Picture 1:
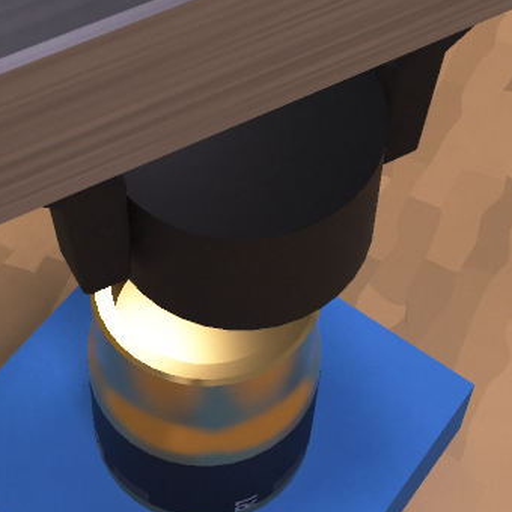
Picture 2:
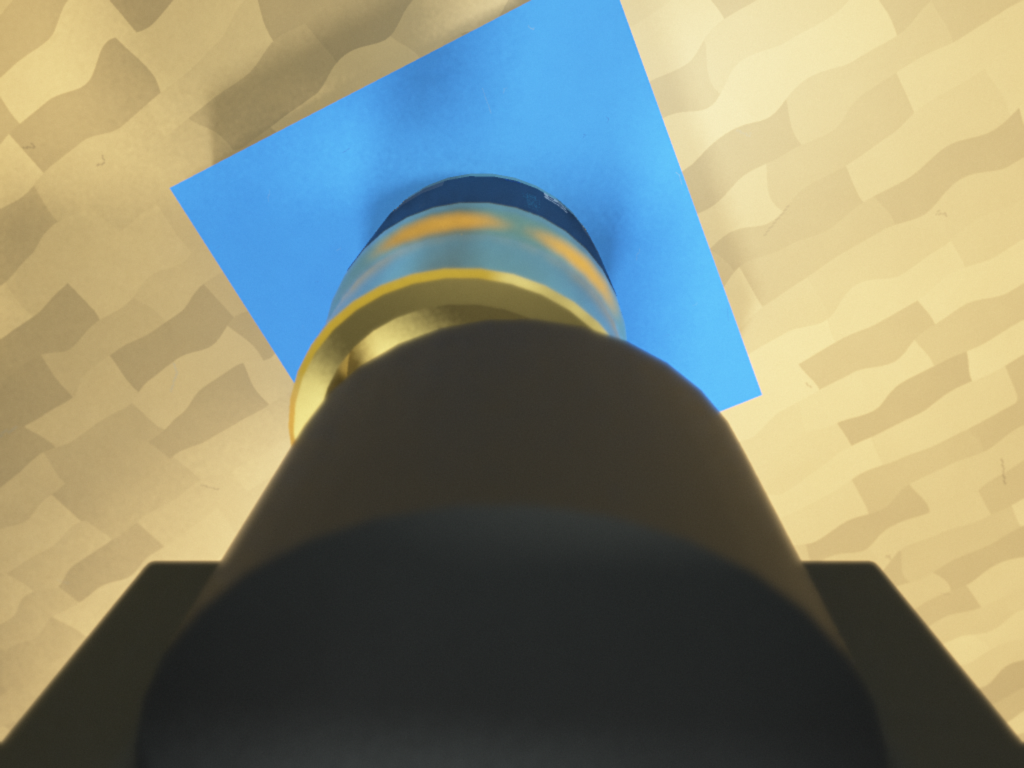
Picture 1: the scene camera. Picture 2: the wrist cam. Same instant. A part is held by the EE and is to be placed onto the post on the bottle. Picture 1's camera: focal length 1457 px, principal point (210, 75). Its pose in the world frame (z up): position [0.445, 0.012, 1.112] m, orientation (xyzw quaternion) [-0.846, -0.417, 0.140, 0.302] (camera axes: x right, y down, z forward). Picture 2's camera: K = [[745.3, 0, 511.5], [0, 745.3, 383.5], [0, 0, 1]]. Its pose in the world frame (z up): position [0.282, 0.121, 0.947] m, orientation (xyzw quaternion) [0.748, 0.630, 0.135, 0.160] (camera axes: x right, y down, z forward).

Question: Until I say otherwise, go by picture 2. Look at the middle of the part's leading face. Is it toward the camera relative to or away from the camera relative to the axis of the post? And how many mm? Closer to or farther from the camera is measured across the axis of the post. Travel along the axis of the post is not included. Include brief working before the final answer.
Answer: Picture 2: leading end at (517, 543), post at (466, 444)
Picture 1: leading end at (240, 211), post at (206, 277)
Let g be the gap along the axis, d the offset away from picture 2's camera, and s the offset to the right in picture 2
s ≈ 6.5 mm
In picture 2 it looks 9.9 mm out along the axis: 0.48 g + 0.87 d - 0.06 s = 9.9
In picture 1 it looks 12.4 mm out along the axis: 0.52 g - 0.77 d + 0.37 s = 12.4
Solving: g = 20.2 mm, d = 0.7 mm
Answer: 0.7 mm away

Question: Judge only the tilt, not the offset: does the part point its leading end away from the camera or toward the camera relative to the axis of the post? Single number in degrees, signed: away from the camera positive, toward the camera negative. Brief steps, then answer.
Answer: Leading end at (517, 543)
20 mm back along its center line: (511, 690)
If it were straight, that would be at (518, 690)
The difference has a component of 0.6 px away from the camera
At about 9.1 px/mm, that's 0.6 / 9.1 = 0.1 mm
Its tail end leans asin(0.1 / 20) = 0° that way
Answer: 0

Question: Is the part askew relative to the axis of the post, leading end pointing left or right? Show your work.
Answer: Leading end at (517, 543)
20 mm back along its center line: (511, 690)
If it were straight, that would be at (518, 690)
The difference has a component of 7.2 px left
At about 12.2 px/mm, that's 7.2 / 12.2 = 0.6 mm
Its tail end leans asin(0.6 / 20) = 2° that way, so its leading end points right
Answer: right

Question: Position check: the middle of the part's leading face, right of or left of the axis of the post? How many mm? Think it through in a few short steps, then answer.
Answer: Leading end at (517, 543), post at (466, 444)
Gap along the axis ≈ 20.2 mm
Pushed straight on, it lands at (516, 450)
Its miss has a component of 50.0 px right
Scale that way ≈ 7.64 px/mm
Offset = 50.0 / 7.64 = 6.5 mm
Answer: 6.5 mm right
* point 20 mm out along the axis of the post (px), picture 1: (207, 221)
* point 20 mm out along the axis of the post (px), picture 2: (456, 535)
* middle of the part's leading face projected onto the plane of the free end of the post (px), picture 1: (237, 267)
